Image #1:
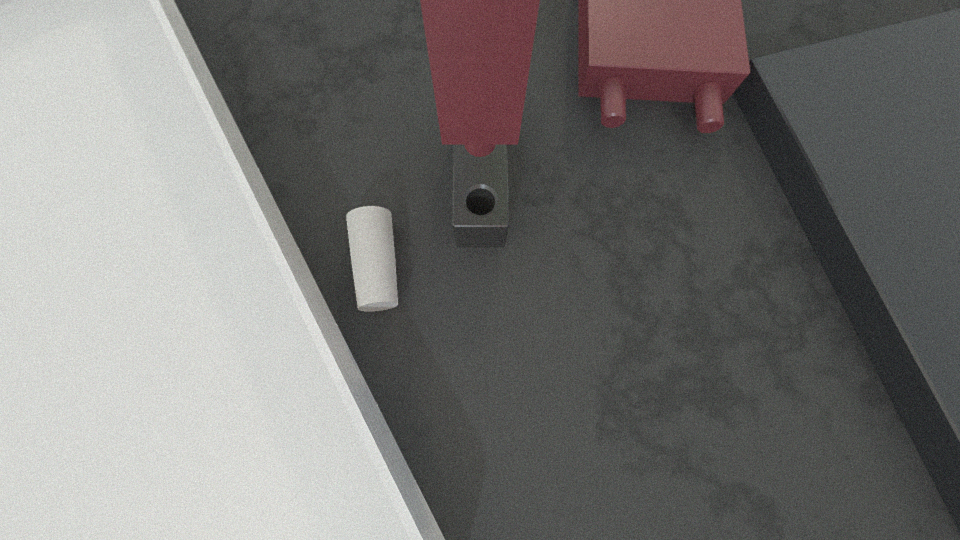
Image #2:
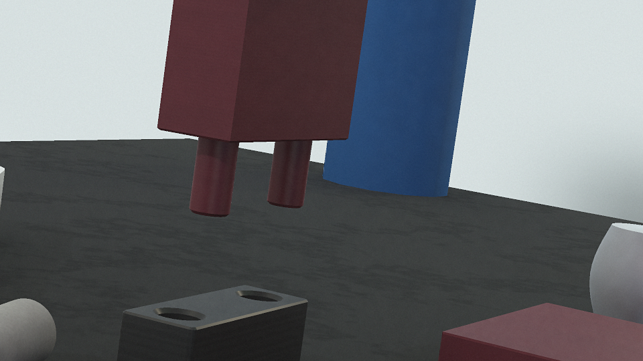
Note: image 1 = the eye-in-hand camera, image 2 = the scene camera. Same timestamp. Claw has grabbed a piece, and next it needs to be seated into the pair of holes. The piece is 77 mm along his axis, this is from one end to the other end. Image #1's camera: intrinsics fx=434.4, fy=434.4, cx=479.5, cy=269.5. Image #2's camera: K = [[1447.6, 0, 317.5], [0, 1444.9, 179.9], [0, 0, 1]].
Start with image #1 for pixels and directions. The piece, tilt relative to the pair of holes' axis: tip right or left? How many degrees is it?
0°
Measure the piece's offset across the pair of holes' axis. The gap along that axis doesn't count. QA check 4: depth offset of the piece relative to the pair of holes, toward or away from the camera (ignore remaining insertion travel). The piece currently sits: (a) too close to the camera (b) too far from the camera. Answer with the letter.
b
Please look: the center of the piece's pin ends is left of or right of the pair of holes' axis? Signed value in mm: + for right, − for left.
-0.1
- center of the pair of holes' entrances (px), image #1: (480, 151)
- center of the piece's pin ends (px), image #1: (480, 90)
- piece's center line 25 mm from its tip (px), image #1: (480, 6)
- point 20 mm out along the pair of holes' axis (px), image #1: (480, 108)
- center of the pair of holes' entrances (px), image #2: (221, 304)
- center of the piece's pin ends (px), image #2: (248, 209)
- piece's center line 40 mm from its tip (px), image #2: (276, 10)
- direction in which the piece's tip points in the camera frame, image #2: [-0.14, 0.98, 0.11]
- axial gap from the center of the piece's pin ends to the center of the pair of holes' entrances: 18.8 mm
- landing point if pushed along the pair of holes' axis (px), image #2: (236, 300)
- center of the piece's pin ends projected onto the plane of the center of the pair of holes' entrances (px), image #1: (480, 132)
